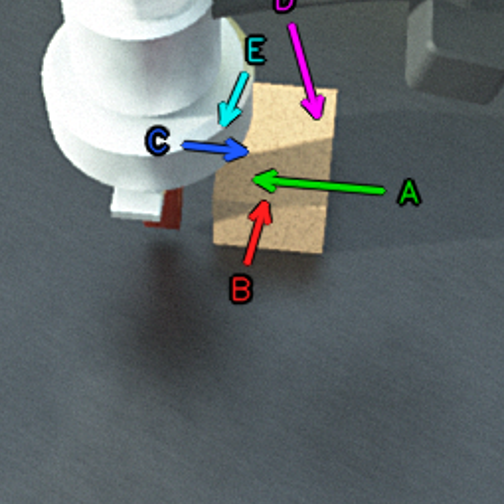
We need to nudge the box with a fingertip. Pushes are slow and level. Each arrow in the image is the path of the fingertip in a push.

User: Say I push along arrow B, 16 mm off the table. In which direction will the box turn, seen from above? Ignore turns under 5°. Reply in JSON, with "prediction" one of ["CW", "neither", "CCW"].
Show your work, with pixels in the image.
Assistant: The push goes from (247, 262) to (264, 204).
In the image, it goes mostly up.
The center of mass is at (275, 166).
The push's line passes through the center of mass.
Pushing up, through the center of mass, slides it with almost no turn.
Answer: {"prediction": "neither"}
